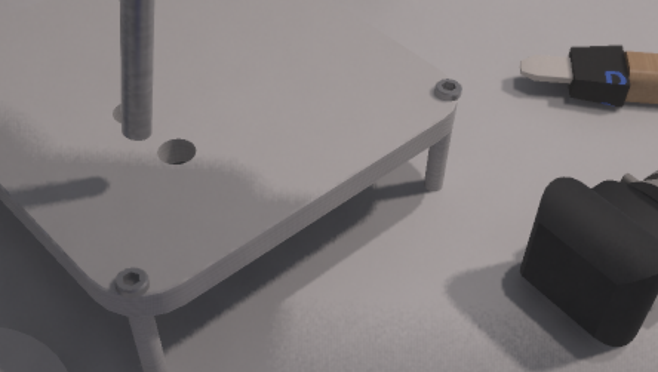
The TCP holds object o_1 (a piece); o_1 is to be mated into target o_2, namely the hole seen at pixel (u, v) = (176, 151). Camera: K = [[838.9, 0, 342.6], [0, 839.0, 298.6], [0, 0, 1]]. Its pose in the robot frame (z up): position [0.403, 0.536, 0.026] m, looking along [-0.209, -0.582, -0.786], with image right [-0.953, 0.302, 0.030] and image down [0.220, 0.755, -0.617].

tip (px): (136, 131)
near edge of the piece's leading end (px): (138, 140)
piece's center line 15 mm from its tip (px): (137, 67)
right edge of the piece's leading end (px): (151, 130)
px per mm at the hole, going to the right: 4.6
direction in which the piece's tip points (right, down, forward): [-0.19, 0.64, 0.74]
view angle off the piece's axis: 51°
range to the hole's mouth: 18.9 cm
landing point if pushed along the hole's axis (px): (146, 177)
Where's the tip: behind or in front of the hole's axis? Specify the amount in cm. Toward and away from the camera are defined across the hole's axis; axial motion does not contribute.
0.67 cm in front
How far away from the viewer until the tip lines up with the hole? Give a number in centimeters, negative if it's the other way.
+0.67
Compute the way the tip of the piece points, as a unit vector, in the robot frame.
[0.16, 0.00, -0.99]
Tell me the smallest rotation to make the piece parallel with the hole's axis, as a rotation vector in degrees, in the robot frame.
[0, 9, 0]
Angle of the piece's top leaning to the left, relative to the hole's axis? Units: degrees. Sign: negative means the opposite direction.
-9
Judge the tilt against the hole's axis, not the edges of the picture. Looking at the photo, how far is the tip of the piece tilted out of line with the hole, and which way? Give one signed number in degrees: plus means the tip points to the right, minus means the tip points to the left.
-9°
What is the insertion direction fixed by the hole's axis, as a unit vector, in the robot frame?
[0.00, 0.00, -1.00]
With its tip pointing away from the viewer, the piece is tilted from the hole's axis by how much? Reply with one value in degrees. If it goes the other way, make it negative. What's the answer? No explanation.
0
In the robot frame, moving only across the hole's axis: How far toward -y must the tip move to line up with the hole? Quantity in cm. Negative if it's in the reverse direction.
+0.63
